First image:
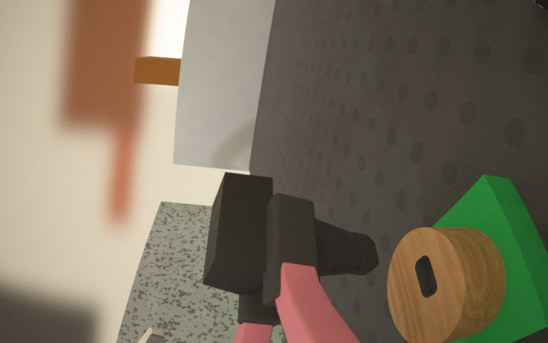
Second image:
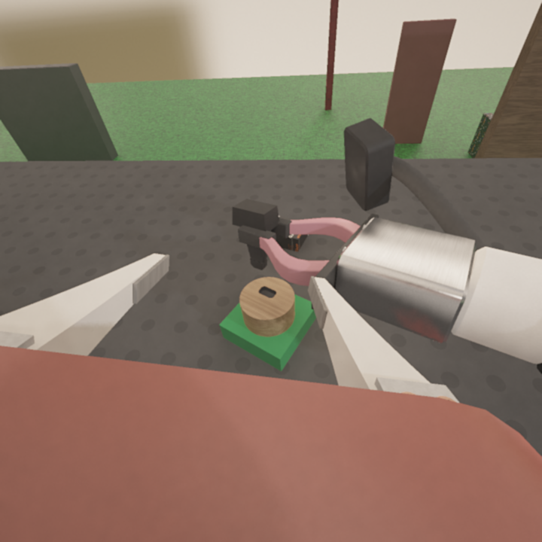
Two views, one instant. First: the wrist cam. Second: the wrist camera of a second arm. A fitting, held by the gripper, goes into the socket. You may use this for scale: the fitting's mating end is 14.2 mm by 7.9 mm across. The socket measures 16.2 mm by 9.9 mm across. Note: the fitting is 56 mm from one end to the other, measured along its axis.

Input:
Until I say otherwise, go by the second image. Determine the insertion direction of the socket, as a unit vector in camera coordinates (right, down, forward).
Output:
[0.05, 0.71, 0.70]

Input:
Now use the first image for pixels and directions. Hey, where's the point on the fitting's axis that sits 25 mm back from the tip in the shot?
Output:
[309, 246]

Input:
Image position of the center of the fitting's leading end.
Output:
[372, 255]

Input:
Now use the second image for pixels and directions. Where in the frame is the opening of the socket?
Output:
[267, 292]

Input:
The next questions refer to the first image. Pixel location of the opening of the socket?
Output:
[425, 276]

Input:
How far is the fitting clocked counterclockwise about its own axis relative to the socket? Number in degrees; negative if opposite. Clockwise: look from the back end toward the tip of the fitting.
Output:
2

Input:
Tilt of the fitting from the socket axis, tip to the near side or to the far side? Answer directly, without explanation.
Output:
far side

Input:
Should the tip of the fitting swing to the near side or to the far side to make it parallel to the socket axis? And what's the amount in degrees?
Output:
7 degrees to the near side

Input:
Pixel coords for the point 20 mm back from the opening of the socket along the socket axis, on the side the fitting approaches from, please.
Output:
[383, 280]

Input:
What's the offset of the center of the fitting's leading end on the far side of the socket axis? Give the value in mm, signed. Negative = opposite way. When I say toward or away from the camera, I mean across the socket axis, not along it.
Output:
0

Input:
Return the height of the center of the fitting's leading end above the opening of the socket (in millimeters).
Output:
24

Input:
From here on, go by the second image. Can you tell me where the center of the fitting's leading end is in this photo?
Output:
[259, 267]

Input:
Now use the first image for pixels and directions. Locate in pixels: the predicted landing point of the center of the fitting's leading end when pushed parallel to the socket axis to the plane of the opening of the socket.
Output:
[424, 253]

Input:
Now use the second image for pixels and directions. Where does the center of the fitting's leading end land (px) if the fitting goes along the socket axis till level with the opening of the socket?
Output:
[261, 286]

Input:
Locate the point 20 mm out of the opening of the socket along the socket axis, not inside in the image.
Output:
[265, 276]

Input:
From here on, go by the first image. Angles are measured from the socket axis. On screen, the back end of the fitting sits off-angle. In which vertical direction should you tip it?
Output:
Down

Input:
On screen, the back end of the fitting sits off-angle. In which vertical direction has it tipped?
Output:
Up

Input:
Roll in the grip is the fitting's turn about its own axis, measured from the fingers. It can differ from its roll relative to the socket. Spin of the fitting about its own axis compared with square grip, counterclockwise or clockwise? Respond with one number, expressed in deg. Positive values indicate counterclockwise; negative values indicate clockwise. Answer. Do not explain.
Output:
2

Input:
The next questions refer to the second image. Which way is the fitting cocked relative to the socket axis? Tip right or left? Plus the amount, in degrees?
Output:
3 degrees left

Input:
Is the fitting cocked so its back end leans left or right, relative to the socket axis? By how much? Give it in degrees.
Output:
3 degrees right
